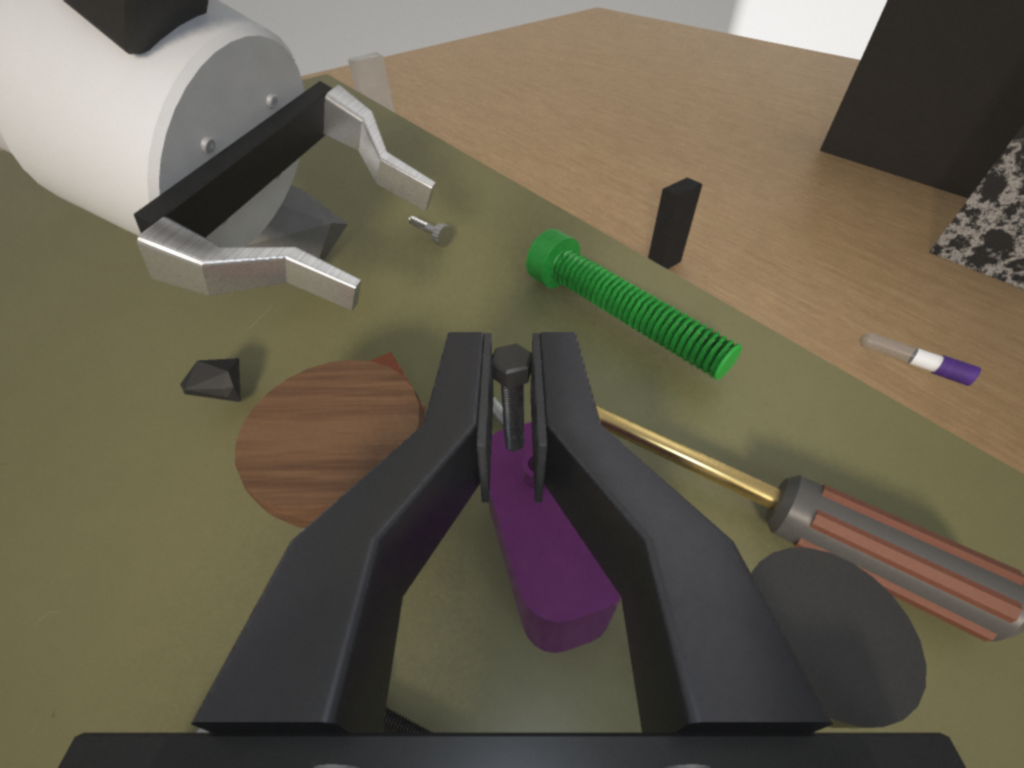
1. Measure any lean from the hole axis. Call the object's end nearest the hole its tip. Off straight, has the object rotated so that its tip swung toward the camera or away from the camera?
Toward the camera
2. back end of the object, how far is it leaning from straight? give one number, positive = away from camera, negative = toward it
+2°
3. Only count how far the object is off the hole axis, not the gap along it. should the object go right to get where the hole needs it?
yes
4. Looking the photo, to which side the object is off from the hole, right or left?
Left
